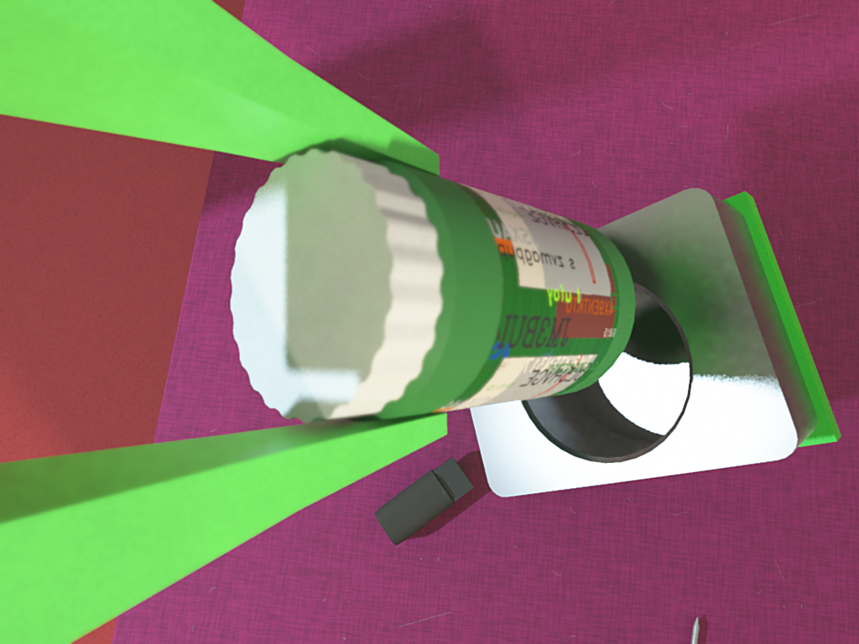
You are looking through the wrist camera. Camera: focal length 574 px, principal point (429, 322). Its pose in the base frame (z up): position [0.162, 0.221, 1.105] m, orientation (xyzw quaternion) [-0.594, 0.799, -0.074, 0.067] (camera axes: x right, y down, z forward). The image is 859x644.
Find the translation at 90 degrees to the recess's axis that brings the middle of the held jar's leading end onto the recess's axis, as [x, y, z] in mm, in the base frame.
[-21.2, -0.2, 1.3]
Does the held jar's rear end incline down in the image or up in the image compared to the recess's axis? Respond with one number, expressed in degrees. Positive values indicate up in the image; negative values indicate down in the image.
1.3
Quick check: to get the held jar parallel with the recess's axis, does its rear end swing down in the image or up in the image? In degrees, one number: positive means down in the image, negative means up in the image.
1.3
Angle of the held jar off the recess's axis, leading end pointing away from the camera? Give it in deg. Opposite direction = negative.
-1.4
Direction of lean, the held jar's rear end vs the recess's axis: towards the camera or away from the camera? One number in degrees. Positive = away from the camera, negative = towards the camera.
1.4
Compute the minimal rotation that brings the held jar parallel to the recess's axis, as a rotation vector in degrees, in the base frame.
[1, -1, 1]
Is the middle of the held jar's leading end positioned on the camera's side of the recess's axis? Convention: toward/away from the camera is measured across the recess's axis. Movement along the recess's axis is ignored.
No
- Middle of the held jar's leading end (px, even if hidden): (552, 306)
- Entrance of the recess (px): (593, 368)
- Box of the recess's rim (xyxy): [517, 280, 686, 458]
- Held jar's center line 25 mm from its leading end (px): (506, 303)
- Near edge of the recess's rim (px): (686, 368)
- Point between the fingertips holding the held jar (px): (426, 295)
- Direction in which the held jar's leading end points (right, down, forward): [0.67, 0.02, 0.74]
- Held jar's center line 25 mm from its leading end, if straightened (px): (508, 305)
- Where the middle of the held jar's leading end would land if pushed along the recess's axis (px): (570, 307)
